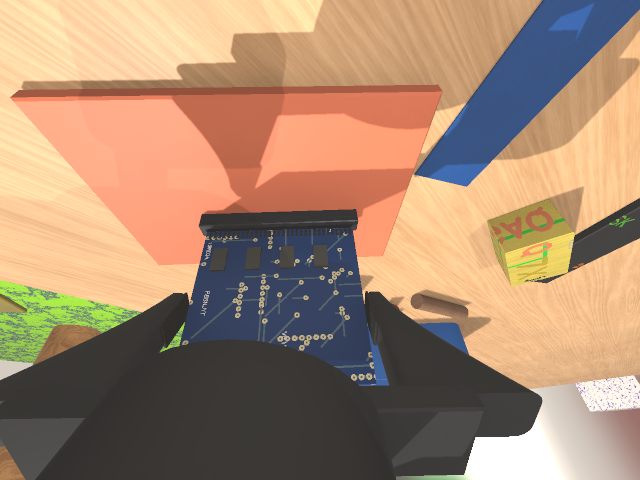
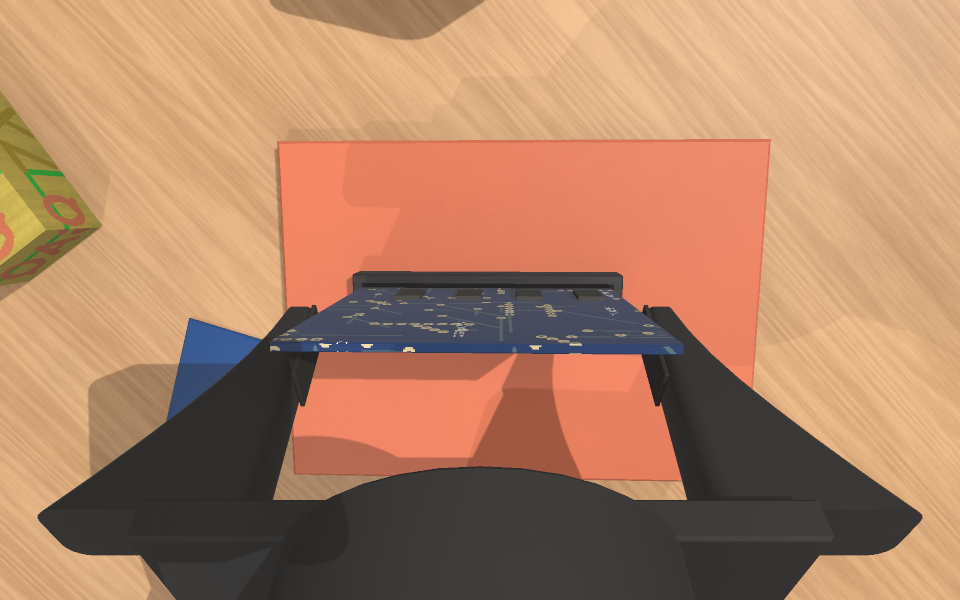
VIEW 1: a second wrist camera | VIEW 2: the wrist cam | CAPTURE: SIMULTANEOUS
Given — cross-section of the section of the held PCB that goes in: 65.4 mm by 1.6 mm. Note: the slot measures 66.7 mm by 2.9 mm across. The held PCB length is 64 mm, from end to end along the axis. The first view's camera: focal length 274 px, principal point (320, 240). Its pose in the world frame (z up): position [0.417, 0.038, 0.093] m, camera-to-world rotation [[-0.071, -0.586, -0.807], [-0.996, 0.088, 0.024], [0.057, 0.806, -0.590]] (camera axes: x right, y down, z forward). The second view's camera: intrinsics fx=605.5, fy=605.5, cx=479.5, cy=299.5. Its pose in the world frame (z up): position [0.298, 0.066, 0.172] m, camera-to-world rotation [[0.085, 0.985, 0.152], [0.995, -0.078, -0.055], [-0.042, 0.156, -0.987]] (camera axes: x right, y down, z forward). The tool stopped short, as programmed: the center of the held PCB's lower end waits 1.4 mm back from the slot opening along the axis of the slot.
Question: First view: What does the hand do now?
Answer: It's lined up and straight, so slide it straight in.
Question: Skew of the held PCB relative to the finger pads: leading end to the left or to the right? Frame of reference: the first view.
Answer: left
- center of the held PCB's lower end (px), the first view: (280, 230)
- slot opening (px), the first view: (280, 228)
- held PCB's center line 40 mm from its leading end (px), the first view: (277, 315)
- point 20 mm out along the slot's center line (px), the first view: (278, 266)
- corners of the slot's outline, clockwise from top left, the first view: (205, 229), (352, 224), (352, 228), (207, 233)
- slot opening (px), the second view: (486, 289)
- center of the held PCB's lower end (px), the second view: (485, 291)
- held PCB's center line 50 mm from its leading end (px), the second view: (477, 330)
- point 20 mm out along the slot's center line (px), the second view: (483, 300)
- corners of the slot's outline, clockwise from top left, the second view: (361, 282), (613, 284), (613, 295), (361, 293)
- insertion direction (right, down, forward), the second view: [0.04, -0.16, 0.99]
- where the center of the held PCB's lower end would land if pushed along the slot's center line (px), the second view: (485, 290)
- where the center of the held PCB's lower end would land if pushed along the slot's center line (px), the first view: (280, 228)
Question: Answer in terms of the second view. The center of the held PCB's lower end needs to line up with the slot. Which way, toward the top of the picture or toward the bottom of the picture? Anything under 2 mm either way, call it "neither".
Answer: neither
